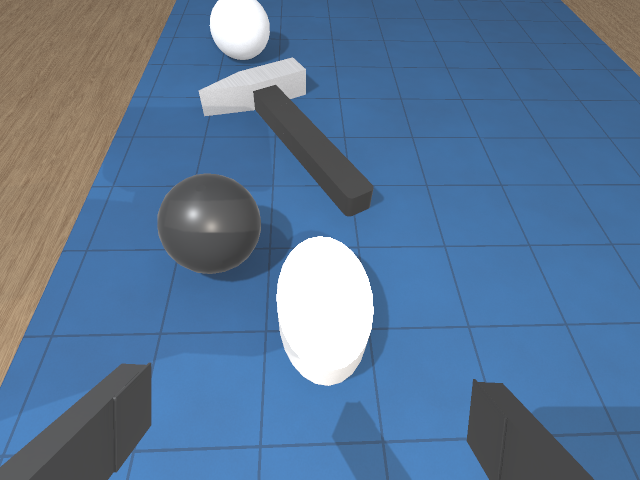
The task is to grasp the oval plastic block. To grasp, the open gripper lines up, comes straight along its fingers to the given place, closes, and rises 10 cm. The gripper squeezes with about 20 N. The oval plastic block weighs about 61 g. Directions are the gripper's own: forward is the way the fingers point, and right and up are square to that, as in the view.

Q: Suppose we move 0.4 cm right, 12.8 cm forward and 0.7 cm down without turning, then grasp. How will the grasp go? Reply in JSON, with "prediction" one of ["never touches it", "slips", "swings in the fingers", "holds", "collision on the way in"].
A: {"prediction": "holds"}

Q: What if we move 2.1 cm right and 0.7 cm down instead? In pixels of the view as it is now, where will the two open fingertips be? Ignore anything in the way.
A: [239, 424] and [554, 440]

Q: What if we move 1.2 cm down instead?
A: [151, 440] and [464, 456]
